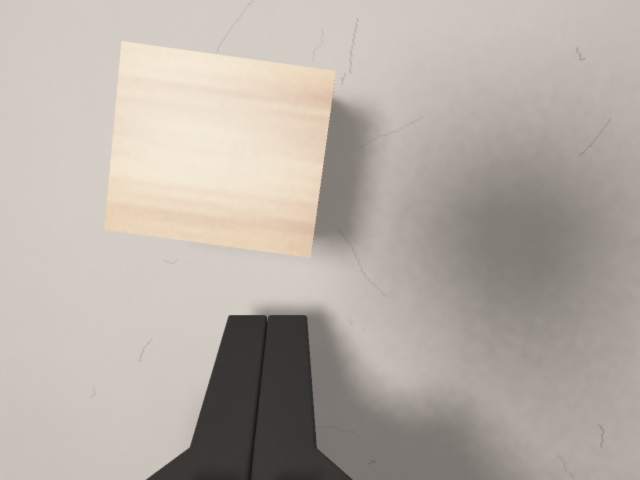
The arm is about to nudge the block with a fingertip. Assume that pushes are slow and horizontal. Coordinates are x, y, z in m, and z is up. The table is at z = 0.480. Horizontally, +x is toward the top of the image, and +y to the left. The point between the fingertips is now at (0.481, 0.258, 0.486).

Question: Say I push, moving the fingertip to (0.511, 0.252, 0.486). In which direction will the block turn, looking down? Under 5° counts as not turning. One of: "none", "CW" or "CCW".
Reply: CCW
